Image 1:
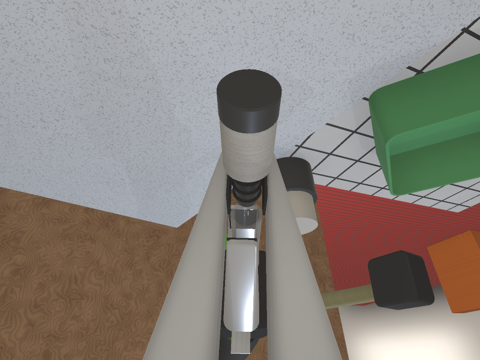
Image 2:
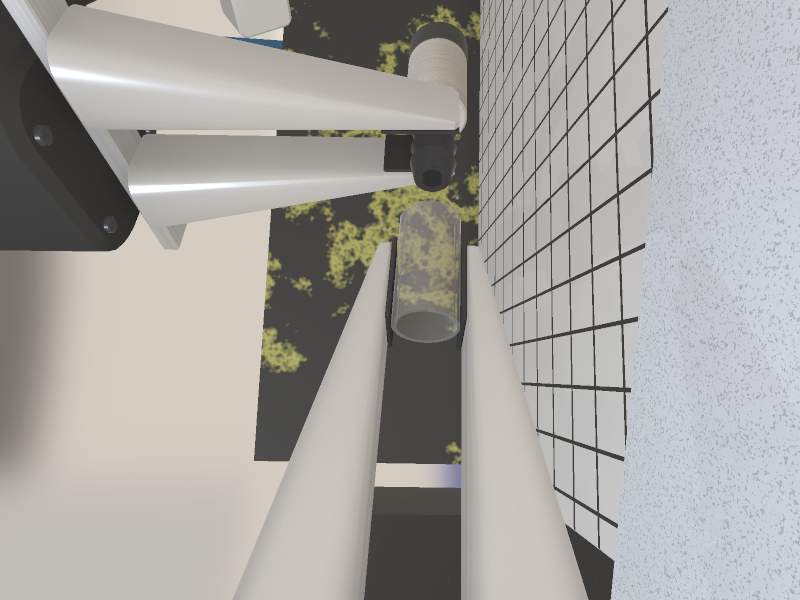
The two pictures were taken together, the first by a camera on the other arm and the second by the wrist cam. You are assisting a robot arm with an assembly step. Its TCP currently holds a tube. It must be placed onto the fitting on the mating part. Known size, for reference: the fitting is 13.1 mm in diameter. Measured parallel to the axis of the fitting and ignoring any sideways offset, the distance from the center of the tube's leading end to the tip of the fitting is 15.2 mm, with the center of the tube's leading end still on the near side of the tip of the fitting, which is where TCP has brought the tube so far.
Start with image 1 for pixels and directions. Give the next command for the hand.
It's lined up and straight, so guide it straight on.

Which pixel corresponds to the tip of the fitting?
(246, 197)

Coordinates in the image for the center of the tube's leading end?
(246, 213)

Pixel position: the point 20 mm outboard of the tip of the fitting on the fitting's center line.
(246, 218)

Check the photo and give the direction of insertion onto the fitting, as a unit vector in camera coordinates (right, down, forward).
[0.01, -0.58, -0.81]

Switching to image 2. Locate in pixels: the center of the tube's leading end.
(430, 220)

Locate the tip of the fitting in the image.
(432, 178)

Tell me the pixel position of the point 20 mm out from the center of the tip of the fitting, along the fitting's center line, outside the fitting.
(429, 234)

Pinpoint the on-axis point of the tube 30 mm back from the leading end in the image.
(425, 319)

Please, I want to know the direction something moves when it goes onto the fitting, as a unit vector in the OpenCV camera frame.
[0.06, -0.84, 0.53]

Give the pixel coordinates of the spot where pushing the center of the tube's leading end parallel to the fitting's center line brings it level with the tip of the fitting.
(432, 178)

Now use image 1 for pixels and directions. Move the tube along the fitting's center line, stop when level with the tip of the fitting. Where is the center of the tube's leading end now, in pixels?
(246, 197)

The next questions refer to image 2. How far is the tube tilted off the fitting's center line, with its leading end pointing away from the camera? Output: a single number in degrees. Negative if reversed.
0.0
